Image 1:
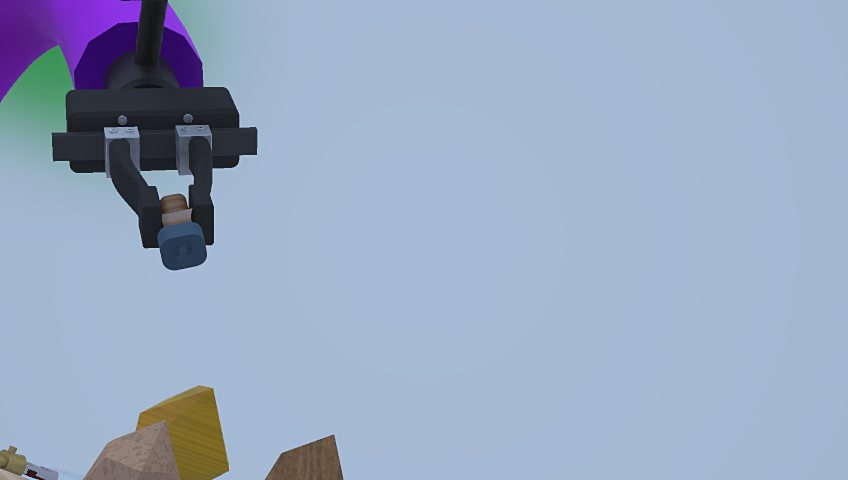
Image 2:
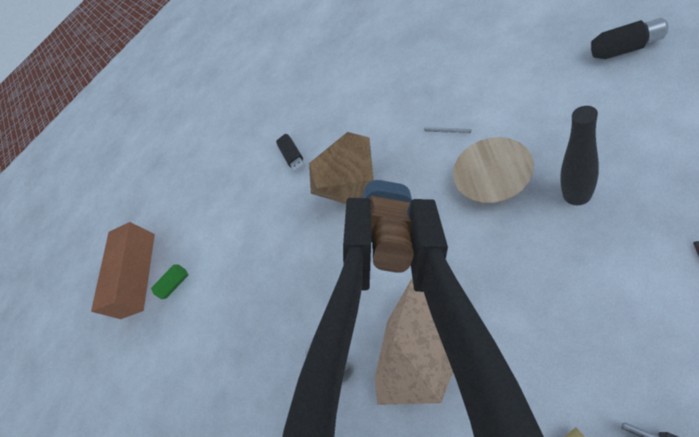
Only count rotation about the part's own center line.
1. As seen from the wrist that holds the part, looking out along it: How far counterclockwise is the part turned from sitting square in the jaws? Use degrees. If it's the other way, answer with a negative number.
-10
